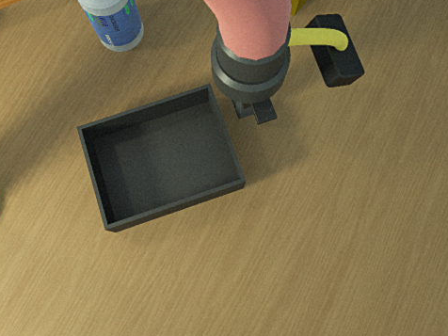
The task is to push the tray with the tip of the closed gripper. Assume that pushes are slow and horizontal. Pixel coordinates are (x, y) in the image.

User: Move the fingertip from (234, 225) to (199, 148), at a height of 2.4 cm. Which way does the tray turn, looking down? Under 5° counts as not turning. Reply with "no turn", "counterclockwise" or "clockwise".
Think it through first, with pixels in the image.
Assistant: In the image, it goes mostly up.
The center of mass is at (163, 159).
The push's line passes right of the center of mass.
Pushing up, right of the center of mass, turns it counterclockwise.
Answer: counterclockwise
